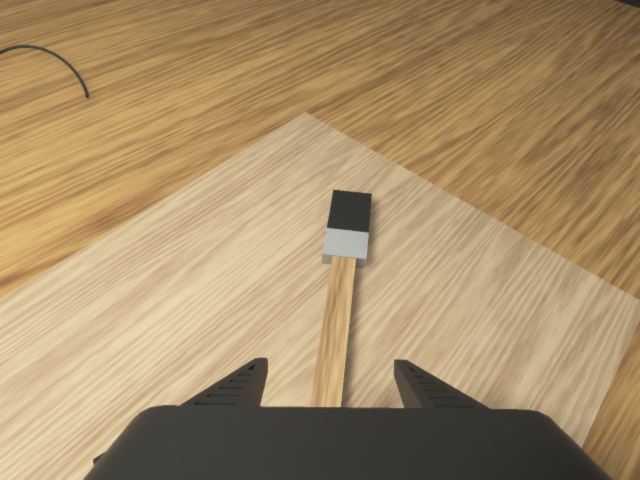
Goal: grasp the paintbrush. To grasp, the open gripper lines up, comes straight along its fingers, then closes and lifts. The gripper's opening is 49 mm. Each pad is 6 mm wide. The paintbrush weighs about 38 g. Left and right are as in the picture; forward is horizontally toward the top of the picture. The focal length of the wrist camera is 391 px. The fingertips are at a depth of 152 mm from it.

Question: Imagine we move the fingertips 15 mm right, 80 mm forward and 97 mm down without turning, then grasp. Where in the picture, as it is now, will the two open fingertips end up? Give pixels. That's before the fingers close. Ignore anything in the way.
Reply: (310, 304) and (379, 305)

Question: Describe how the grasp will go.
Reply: It's held firmly, and lifts cleanly.
